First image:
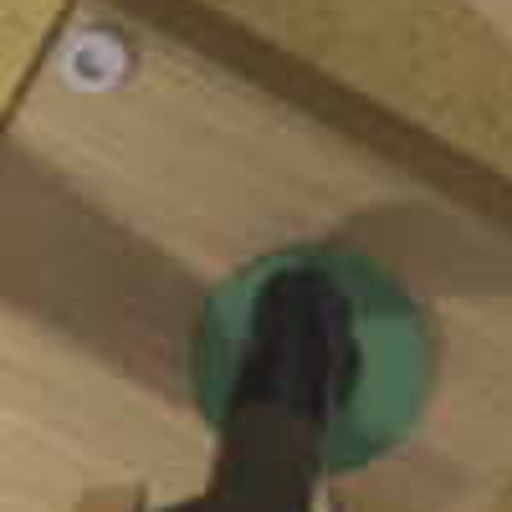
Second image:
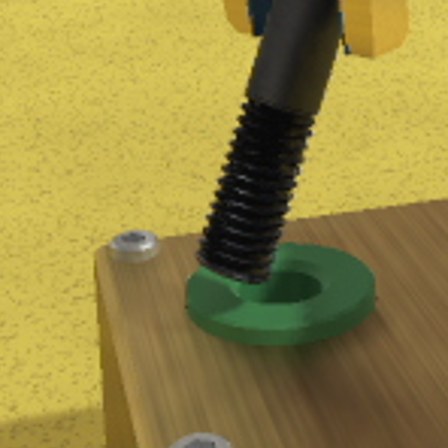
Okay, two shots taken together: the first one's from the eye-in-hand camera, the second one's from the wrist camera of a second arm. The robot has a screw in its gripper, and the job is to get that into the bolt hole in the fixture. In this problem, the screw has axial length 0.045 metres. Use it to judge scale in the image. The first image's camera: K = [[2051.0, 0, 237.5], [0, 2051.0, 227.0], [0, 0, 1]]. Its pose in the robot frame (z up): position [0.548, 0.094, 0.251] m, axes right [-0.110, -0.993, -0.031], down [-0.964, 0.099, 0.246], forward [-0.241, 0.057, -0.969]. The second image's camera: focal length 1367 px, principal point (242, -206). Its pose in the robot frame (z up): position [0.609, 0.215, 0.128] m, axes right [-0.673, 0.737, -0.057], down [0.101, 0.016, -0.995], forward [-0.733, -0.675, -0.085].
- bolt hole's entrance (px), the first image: (309, 368)
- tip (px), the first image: (304, 302)
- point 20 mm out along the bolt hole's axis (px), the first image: (309, 436)
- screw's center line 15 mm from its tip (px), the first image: (282, 398)
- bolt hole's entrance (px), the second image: (279, 281)
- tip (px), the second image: (230, 268)
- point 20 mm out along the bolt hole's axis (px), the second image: (271, 130)
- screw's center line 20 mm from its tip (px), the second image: (278, 113)
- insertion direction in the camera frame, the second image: [0.06, 0.99, 0.09]
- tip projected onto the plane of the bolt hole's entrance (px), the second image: (233, 304)
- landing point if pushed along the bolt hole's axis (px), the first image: (304, 289)

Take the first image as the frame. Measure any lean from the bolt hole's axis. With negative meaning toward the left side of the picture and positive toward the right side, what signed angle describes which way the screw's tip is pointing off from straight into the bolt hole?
+7.9°

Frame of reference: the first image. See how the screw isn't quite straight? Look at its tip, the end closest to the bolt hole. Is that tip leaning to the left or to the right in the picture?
Right

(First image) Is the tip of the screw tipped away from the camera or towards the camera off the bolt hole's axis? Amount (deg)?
20.4 degrees towards

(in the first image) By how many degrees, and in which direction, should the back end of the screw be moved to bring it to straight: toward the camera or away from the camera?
20.4°, toward the camera

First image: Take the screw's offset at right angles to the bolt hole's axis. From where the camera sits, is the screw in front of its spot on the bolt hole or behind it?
in front

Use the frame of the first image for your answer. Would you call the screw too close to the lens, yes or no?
Yes

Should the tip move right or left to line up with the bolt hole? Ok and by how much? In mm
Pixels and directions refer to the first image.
0.5 mm right

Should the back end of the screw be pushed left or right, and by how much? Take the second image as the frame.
Left, 20.5°

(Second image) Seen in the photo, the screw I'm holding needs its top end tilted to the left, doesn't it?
Yes
